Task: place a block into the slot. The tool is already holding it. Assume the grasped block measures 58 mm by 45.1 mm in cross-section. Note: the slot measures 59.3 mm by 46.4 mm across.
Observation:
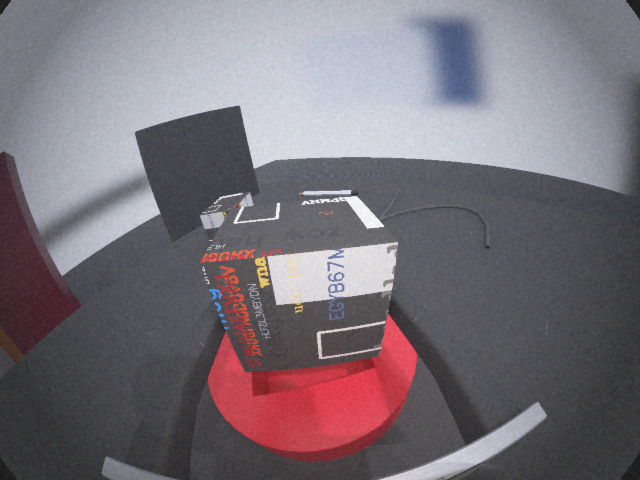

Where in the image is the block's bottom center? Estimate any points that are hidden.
x=307, y=329
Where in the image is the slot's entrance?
x=305, y=347
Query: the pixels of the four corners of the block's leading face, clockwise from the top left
x=254, y=305, x=354, y=294, x=377, y=356, x=246, y=371
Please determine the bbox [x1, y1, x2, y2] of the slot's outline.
[250, 303, 375, 396]
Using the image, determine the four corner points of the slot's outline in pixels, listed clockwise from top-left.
x=250, y=326, x=347, y=303, x=375, y=367, x=252, y=396
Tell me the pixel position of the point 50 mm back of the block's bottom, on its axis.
x=297, y=238
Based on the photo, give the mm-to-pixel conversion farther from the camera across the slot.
1.5
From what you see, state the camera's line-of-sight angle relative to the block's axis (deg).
41.7 degrees
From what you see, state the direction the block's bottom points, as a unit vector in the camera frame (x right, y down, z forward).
[0.05, 0.89, 0.44]
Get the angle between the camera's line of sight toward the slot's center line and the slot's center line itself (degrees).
36.5 degrees
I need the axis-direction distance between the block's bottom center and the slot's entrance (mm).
12.3 mm
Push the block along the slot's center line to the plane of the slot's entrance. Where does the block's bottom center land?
x=312, y=344
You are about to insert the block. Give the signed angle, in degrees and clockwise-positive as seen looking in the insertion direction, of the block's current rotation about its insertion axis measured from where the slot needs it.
+4.6°
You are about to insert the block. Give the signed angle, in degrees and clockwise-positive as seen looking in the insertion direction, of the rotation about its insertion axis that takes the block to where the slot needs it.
-4.6°
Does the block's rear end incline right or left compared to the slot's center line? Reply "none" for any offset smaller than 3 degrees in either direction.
Right
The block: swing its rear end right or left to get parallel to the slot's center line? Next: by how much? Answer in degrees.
Left, 6.4 degrees
